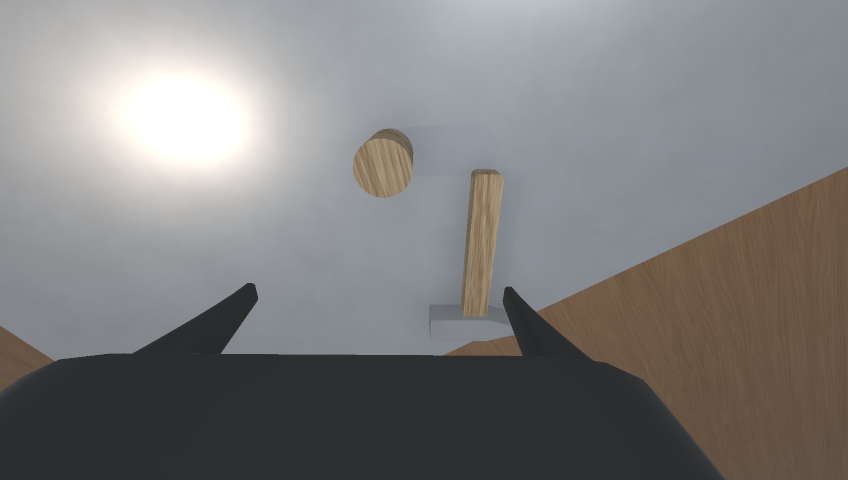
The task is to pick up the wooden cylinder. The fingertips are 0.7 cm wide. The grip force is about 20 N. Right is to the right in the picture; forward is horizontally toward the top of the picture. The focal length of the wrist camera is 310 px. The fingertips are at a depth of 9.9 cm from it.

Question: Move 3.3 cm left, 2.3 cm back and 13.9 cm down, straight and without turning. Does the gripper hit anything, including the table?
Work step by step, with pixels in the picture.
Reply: Path of the gripper's tip: [381, 293] to [358, 212]
Height above the table: 21.3 cm to 7.5 cm
Nothing is in the way.
Answer: No
